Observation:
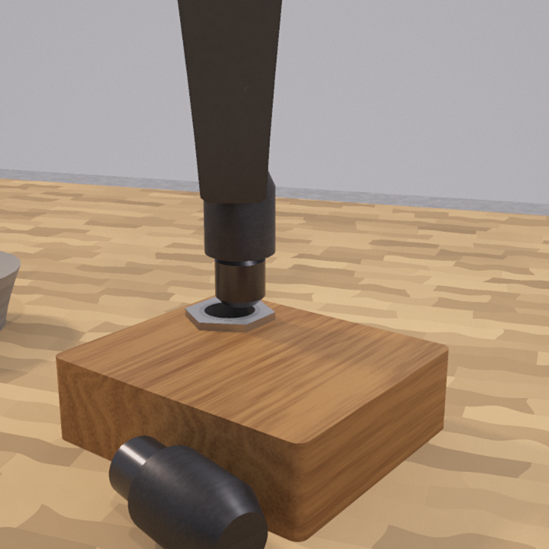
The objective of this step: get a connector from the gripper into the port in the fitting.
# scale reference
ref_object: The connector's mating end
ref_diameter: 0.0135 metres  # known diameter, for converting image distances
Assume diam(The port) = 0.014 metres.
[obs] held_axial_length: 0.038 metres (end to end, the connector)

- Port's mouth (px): [229, 310]
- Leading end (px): [240, 301]
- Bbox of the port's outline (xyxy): [204, 302, 255, 318]
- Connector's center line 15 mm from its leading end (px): [239, 247]
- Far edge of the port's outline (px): [229, 302]
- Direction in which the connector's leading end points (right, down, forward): [0.00, 0.95, 0.30]
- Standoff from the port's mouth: 3.9 mm
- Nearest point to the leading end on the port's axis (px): [229, 296]
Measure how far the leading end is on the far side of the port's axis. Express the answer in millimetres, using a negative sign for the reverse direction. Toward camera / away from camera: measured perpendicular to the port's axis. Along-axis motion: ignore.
-4.6
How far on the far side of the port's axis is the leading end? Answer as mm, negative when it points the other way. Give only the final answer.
-4.6
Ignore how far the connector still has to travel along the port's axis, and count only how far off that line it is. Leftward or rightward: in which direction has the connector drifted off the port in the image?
Rightward
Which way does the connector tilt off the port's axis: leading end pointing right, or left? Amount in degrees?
0°
